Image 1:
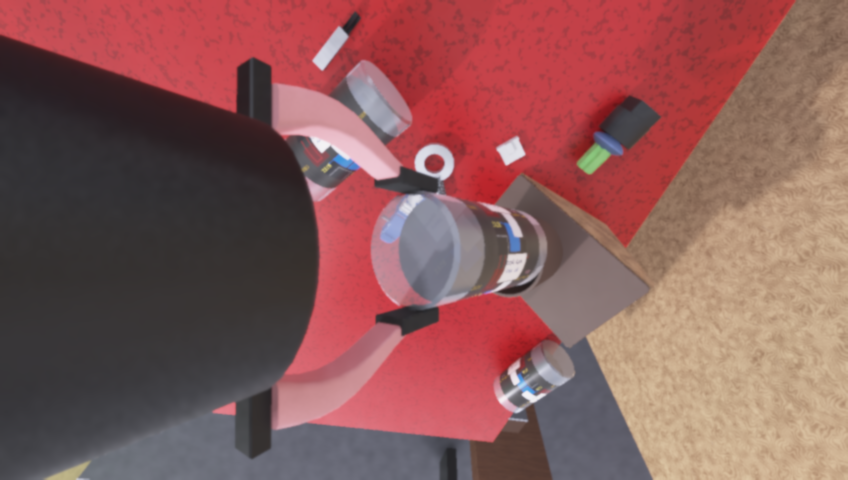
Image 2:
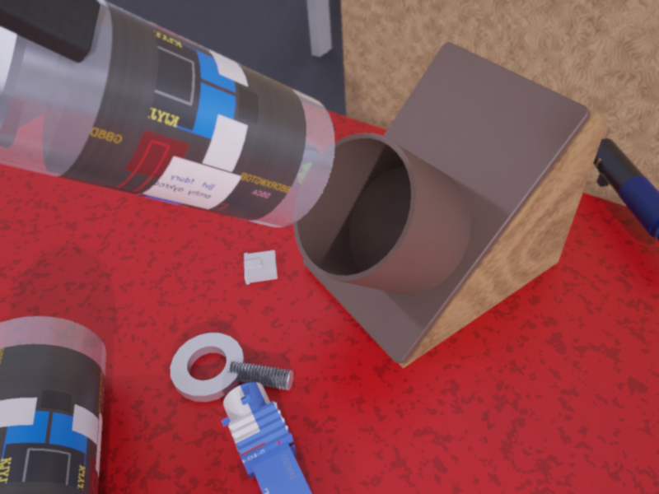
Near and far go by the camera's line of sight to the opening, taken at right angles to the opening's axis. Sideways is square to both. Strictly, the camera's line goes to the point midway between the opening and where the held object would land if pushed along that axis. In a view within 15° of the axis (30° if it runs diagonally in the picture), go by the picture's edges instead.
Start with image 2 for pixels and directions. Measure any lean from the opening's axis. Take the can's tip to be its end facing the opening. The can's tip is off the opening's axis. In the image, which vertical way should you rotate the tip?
Down
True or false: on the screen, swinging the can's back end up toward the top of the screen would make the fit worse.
False
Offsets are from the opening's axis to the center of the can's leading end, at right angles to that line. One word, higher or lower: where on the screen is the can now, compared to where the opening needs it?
higher
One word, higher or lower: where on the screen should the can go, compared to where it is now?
lower
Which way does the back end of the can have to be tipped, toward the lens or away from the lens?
Toward the lens
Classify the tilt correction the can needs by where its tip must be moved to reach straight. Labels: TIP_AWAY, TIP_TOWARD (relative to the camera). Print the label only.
TIP_AWAY
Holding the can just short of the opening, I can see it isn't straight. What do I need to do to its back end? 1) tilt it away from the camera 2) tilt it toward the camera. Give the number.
2
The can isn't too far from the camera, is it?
Yes, it is.
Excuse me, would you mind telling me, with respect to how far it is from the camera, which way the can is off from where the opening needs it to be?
Too far from the camera
